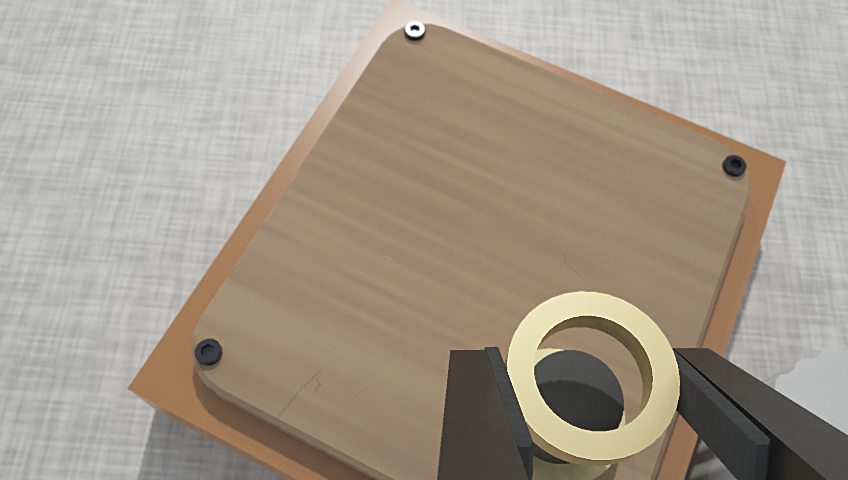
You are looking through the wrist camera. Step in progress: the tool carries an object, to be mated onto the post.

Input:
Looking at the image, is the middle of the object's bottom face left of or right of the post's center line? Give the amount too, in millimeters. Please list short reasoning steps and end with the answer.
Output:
Leading end at (585, 381), post at (574, 398)
Gap along the axis ≈ 10.6 mm
Pushed straight on, it lands at (568, 398)
Its miss has a component of 5.6 px left
Scale that way ≈ 6.42 px/mm
Offset = 5.6 / 6.42 = 0.9 mm
Answer: 0.9 mm left

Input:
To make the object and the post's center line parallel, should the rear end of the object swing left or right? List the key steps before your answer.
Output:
Leading end at (585, 381)
10 mm back along its center line: (601, 360)
If it were straight, that would be at (604, 362)
The difference has a component of 2.6 px left
At about 7.65 px/mm, that's 2.6 / 7.65 = 0.3 mm
Its rear end leans asin(0.3 / 10) = 2° that way, so its leading end points right
Answer: right

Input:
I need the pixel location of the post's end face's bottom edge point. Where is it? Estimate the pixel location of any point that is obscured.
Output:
(578, 450)

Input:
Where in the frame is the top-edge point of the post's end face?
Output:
(570, 349)

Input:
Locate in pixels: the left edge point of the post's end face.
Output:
(524, 397)

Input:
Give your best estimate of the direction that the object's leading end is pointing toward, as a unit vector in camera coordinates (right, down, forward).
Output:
[-0.01, 0.44, 0.90]

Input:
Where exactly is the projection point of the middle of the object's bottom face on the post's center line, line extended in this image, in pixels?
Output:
(591, 381)
